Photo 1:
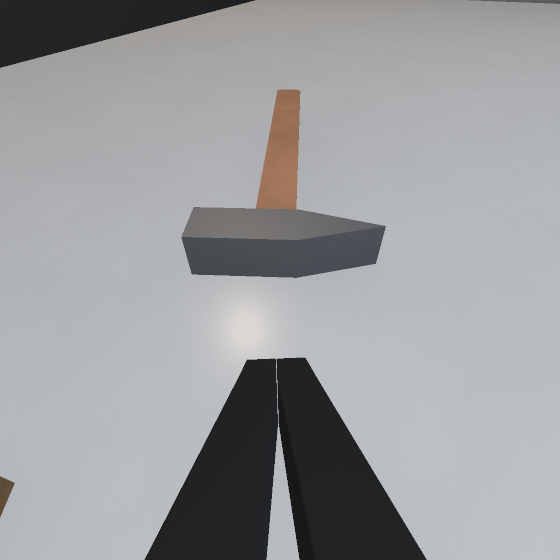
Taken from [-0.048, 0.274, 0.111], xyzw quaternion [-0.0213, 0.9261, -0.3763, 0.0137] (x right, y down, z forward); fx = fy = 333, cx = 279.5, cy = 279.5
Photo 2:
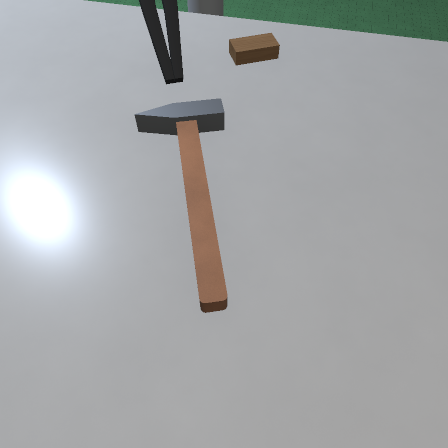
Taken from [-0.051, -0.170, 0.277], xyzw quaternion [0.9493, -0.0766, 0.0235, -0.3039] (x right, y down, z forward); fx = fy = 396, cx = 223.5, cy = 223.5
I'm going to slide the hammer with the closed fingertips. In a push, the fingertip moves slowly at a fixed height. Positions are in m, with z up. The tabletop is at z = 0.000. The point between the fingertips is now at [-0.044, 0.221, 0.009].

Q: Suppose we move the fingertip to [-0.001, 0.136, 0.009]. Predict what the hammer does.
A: It slides, and turns clockwise by about 35° (seen from above).
